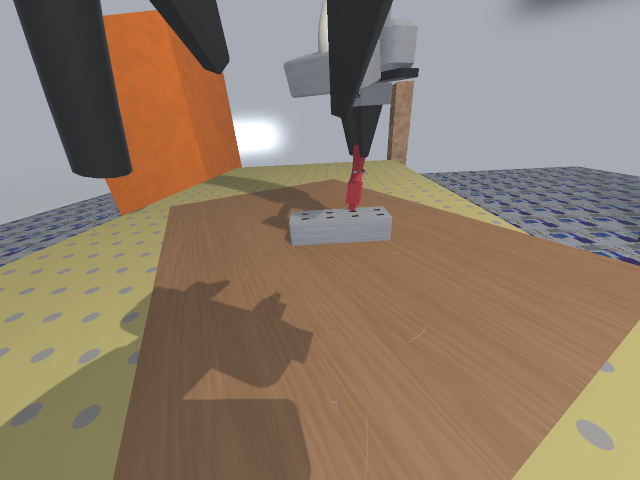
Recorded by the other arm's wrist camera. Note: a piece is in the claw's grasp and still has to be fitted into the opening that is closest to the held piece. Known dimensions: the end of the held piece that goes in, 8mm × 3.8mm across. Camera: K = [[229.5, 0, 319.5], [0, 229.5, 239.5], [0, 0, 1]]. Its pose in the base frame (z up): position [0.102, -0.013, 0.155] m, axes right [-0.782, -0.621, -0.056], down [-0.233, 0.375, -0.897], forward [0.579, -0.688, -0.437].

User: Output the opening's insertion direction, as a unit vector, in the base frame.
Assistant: [0.00, 0.00, -1.00]
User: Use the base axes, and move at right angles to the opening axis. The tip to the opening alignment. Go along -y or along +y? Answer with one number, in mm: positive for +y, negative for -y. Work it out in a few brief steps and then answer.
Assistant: Move right ≈ 1.7 mm, along [-0.86, -0.52, 0.00]
Move farther from the camera ≈ -0.2 mm, along [0.52, -0.86, 0.00]
y: 1.7 × -0.52 + -0.2 × -0.86 = -0.7 mm
Answer: -0.7
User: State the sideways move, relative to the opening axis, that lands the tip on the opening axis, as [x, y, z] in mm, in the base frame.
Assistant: [-1.6, -0.7, 0.0]
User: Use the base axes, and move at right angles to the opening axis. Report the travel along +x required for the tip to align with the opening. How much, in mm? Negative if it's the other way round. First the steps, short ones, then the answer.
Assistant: Move right ≈ 1.7 mm, along [-0.86, -0.52, 0.00]
Move farther from the camera ≈ -0.2 mm, along [0.52, -0.86, 0.00]
x: 1.7 × -0.86 + -0.2 × 0.52 = -1.6 mm
Answer: -1.6
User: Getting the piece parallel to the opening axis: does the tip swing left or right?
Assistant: Right
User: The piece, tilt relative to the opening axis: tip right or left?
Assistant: Left
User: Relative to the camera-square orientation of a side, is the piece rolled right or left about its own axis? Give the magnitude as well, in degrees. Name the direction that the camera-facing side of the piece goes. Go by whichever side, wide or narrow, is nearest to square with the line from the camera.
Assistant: Can't tell exactly from this view: somewhere between 83° left and 15° left. A closer look or another angle would help.
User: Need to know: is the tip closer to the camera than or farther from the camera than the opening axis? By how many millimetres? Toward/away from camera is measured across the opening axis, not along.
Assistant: Hard to tell from this view: somewhere between 2.0 mm closer and 13.0 mm farther. I'd look again from closer, or from another side.
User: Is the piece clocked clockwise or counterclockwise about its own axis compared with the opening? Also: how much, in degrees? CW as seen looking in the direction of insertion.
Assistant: Can't tell exactly from this view: probably between 54° clockwise and 15° counterclockwise. I'd look again from closer, or from another side.
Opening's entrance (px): [353, 211]
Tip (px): [351, 209]
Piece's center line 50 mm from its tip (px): [357, 165]
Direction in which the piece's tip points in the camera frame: [-0.10, 0.95, 0.31]
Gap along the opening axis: 1.7 mm
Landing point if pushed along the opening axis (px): [351, 211]
